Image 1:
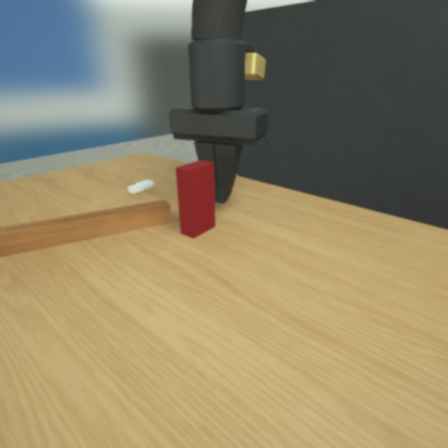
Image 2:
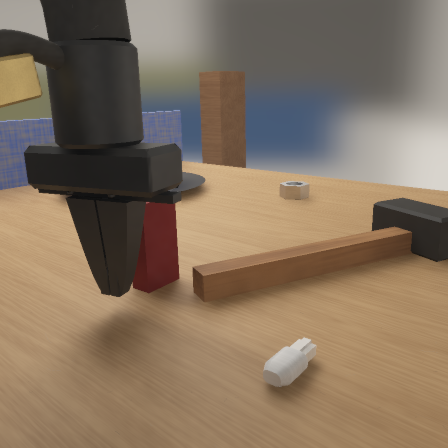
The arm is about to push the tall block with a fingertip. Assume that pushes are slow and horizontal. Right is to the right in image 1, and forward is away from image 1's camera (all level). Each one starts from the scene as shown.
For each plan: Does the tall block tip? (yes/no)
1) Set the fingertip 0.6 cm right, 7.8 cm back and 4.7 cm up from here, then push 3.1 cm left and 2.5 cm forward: yes
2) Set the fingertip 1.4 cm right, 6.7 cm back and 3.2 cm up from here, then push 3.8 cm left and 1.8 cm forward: yes
